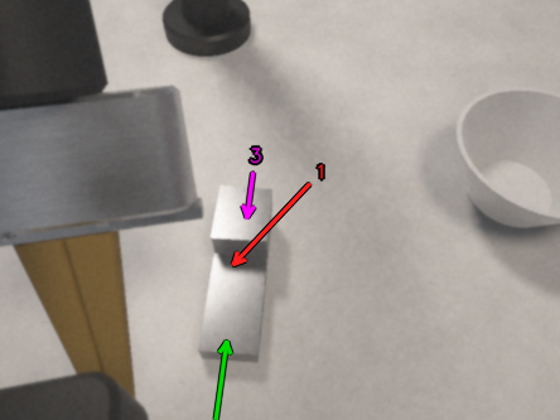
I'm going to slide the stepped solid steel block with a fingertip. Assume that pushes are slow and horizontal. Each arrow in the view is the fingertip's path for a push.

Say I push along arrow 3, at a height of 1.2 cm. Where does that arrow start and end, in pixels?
From (252, 173) to (247, 216)

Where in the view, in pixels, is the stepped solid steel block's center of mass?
(240, 259)

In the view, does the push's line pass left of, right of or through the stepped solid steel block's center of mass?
Through it

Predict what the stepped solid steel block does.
It slides along with almost no turn.
